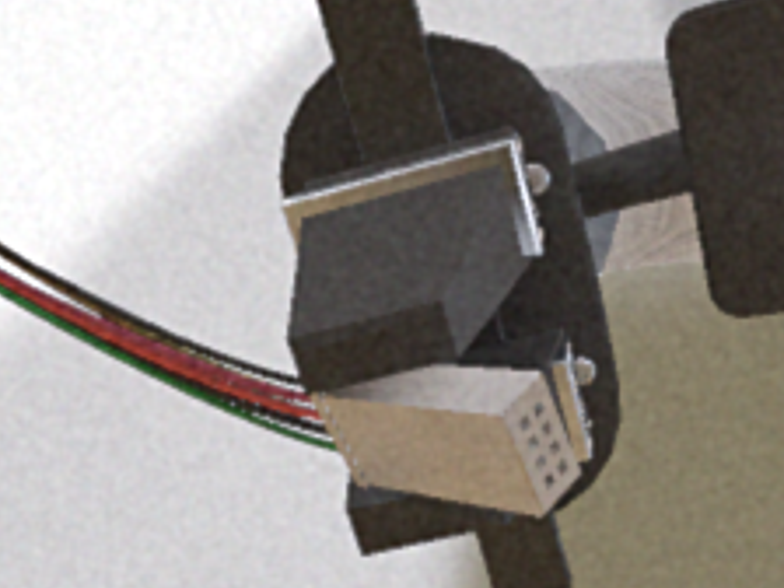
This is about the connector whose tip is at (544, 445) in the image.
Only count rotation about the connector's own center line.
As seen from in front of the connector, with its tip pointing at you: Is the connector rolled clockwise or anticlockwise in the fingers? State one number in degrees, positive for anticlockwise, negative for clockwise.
13
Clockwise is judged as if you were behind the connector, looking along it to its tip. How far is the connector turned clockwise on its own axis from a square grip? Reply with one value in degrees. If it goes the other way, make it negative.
13
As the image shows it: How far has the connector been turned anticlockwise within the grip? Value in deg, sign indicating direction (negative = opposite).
13
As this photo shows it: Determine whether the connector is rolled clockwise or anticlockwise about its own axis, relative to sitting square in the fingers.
Anticlockwise
